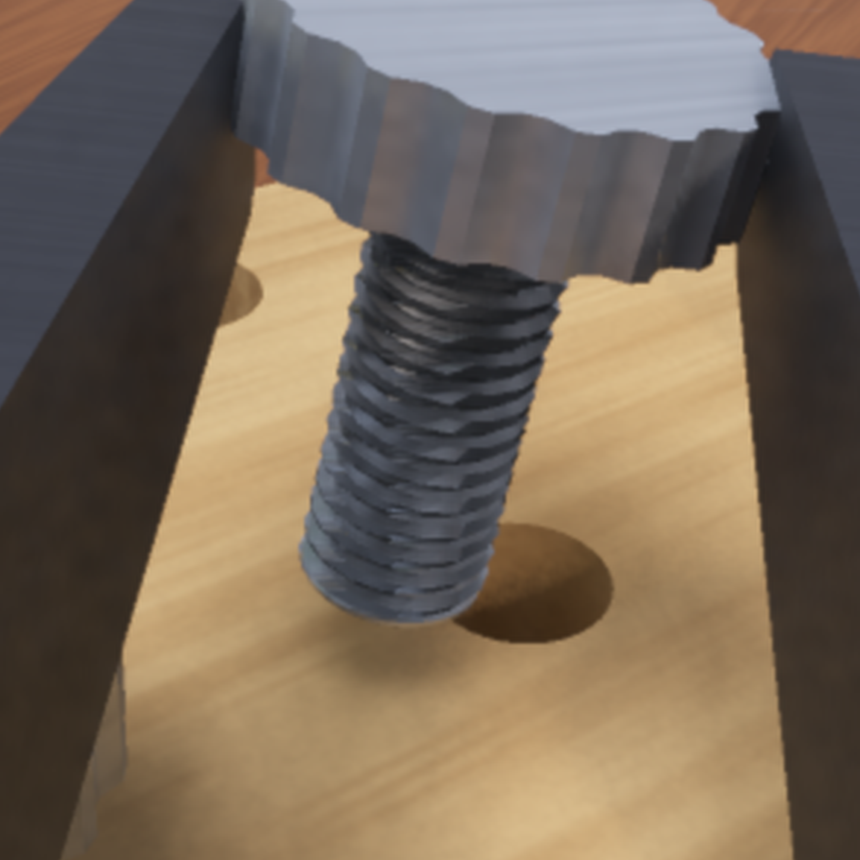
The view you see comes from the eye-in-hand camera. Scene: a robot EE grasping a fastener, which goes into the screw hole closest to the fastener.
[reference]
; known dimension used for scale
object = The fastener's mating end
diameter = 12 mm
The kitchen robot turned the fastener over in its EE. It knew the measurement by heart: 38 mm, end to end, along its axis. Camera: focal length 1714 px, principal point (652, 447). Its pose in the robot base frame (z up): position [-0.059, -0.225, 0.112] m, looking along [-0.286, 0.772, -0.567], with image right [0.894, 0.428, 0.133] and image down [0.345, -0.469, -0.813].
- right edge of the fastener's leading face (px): (479, 588)
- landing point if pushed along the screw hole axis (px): (386, 648)
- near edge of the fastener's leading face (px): (382, 628)

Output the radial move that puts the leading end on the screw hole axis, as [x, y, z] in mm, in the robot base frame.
[3.9, 11.1, 0.0]
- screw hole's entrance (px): (520, 580)

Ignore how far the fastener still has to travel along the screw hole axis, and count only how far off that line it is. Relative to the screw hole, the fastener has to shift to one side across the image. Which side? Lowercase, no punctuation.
right

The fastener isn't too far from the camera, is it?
No, it isn't.

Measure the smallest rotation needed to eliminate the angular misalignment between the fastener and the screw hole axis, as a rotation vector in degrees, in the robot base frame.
[6, -6, 0]

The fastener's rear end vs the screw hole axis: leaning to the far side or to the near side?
far side

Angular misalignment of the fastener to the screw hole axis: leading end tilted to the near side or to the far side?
near side
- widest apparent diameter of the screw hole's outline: 188 px
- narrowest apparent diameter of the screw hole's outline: 120 px
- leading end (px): (390, 571)

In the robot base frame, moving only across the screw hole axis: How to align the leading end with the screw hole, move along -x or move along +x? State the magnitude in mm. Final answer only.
+x, 4 mm
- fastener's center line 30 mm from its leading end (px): (494, 143)
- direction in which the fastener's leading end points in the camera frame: [-0.27, 0.81, 0.52]
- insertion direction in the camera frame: [-0.13, 0.81, 0.57]

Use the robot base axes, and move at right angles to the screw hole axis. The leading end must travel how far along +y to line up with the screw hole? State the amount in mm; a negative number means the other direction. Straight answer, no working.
11

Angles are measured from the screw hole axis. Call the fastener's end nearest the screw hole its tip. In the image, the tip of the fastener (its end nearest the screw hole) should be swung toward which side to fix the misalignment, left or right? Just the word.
right

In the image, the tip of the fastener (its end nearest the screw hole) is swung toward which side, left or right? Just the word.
left
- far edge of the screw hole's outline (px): (522, 523)
